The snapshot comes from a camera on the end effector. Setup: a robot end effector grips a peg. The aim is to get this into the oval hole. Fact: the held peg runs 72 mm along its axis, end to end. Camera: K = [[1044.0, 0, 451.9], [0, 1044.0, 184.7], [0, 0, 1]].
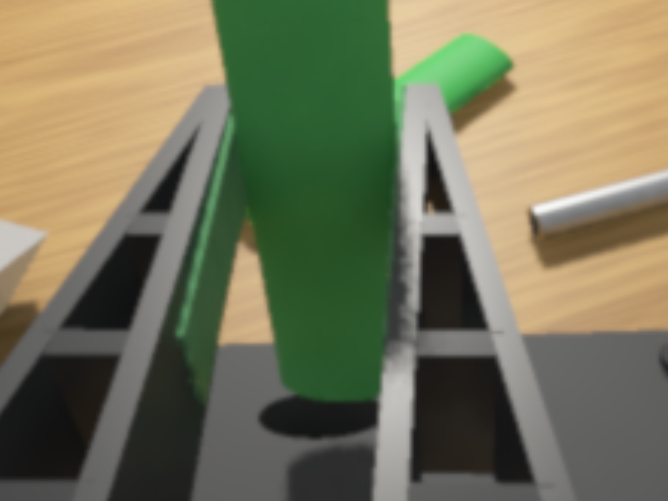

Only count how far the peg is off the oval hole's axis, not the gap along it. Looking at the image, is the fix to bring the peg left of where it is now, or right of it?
The fix is to bring it left.
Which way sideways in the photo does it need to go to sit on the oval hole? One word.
left
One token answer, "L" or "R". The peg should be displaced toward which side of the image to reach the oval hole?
L
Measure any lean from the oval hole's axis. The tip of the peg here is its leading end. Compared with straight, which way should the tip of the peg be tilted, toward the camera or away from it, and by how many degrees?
Away from the camera, 4°
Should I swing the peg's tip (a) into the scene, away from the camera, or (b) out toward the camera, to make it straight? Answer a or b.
a
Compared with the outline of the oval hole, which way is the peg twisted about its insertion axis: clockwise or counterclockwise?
It's twisted clockwise.
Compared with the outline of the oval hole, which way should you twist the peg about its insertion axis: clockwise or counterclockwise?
Twist it counterclockwise.
